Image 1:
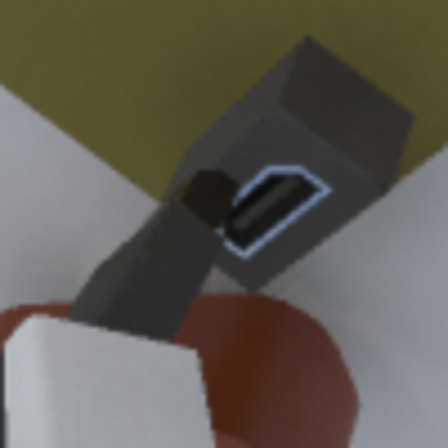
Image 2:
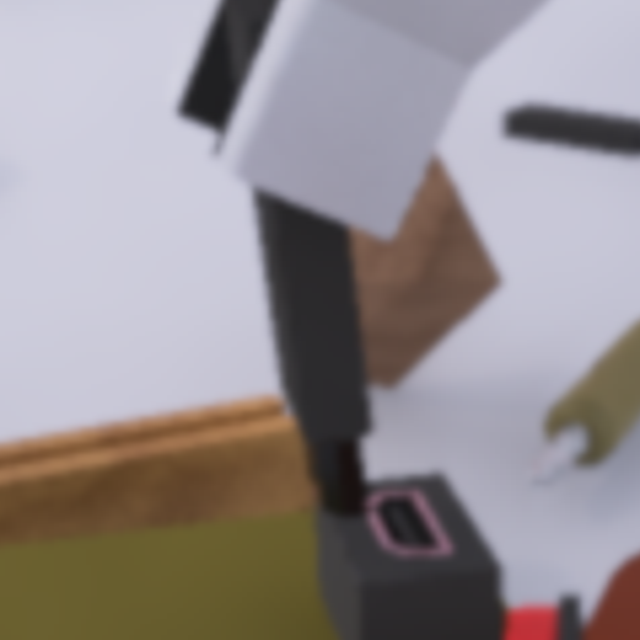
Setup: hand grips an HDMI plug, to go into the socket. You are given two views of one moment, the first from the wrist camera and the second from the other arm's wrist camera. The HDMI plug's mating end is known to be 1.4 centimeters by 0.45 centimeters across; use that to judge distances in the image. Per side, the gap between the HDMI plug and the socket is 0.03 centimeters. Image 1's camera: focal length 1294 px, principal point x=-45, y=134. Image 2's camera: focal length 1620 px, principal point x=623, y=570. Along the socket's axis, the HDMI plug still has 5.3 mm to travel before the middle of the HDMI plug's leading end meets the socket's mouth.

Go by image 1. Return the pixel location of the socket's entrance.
x=263, y=208
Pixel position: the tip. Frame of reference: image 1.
x=189, y=204
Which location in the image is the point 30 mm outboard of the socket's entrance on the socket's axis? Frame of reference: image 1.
x=182, y=406
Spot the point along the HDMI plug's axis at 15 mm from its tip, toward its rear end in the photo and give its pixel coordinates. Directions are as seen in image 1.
x=137, y=290
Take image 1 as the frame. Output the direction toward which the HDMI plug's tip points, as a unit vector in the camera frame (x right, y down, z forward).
[0.48, -0.55, 0.68]
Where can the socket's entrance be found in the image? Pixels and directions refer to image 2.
x=404, y=522
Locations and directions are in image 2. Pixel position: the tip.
x=336, y=491
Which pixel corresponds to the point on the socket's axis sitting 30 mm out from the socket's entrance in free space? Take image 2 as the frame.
x=397, y=257
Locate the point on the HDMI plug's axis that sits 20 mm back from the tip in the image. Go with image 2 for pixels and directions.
x=312, y=312
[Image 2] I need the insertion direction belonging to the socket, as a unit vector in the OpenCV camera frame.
[-0.04, 0.88, 0.47]
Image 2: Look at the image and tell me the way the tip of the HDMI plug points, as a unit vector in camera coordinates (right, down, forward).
[0.03, 0.87, 0.49]
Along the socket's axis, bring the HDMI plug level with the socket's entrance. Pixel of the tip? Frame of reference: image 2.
x=338, y=536
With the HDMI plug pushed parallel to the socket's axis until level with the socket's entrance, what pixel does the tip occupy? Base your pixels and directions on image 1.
x=203, y=174
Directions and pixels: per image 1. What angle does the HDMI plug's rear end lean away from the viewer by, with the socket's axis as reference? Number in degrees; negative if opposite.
-2
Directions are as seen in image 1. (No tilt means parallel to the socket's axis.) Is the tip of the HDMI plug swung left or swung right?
It's swung right.
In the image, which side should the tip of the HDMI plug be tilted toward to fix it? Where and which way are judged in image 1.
Left
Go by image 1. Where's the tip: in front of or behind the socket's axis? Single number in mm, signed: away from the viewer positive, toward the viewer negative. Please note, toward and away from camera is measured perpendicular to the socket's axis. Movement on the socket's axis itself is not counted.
-1
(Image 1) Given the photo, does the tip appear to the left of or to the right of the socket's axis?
Left
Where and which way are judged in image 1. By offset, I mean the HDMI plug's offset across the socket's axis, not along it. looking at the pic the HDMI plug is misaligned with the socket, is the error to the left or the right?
to the left
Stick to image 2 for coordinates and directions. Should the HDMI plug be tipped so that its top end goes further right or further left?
right
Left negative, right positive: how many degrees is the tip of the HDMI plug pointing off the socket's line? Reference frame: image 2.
4°
